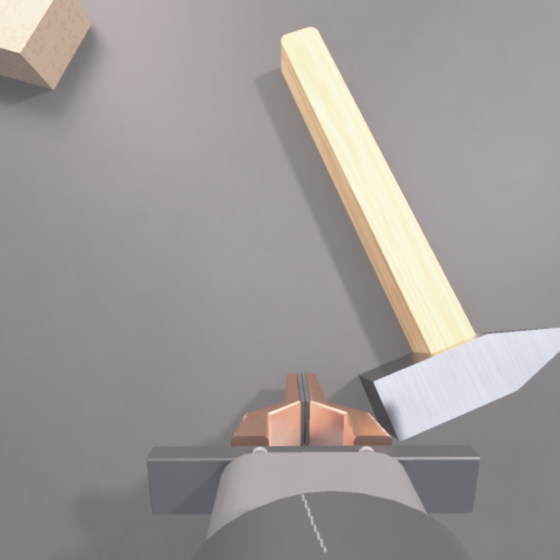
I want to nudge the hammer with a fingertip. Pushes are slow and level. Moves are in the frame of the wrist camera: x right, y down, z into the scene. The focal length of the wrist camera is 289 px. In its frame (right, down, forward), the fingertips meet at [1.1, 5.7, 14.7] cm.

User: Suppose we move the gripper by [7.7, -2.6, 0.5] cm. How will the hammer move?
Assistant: It slides along with almost no turn.
